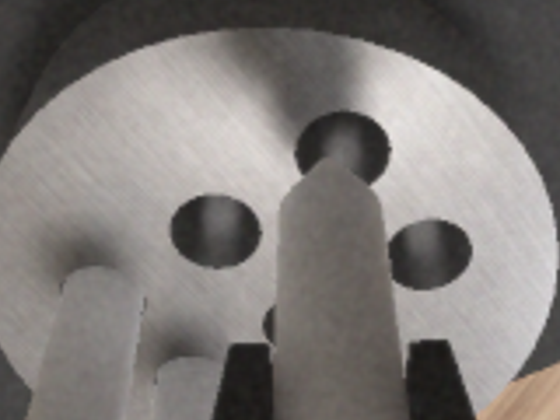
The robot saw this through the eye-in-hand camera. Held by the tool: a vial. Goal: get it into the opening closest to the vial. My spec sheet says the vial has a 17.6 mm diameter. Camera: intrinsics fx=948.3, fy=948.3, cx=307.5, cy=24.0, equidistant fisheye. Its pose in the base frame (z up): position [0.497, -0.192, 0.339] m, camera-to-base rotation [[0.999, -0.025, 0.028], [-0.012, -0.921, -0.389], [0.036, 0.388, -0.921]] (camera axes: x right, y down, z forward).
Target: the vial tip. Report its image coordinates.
[328, 167]

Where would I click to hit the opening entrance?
[343, 153]

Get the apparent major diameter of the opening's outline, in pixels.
97 px

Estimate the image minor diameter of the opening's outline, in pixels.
82 px

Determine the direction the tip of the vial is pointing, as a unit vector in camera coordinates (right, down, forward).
[-0.01, -0.39, 0.92]

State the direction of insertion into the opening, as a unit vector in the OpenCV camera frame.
[-0.04, -0.39, 0.92]

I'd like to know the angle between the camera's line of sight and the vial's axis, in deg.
32°

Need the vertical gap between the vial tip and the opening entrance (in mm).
6.7 mm

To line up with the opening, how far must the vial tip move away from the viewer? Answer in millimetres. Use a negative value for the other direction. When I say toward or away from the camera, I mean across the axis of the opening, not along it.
1.3

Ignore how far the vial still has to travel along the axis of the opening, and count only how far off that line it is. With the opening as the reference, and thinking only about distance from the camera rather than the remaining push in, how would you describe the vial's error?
Closer to the camera than the target

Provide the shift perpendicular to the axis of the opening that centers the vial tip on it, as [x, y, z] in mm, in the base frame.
[3.2, -1.0, 0.0]

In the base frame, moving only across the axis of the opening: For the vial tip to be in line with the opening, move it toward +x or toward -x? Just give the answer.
+x

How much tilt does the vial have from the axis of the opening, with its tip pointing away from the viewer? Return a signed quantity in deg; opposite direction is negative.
0

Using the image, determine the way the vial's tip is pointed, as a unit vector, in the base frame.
[0.03, 0.00, -1.00]

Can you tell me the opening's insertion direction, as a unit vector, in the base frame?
[0.00, 0.00, -1.00]

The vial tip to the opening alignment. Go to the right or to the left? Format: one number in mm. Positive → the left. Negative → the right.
-3.1

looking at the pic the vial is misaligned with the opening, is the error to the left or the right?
to the left
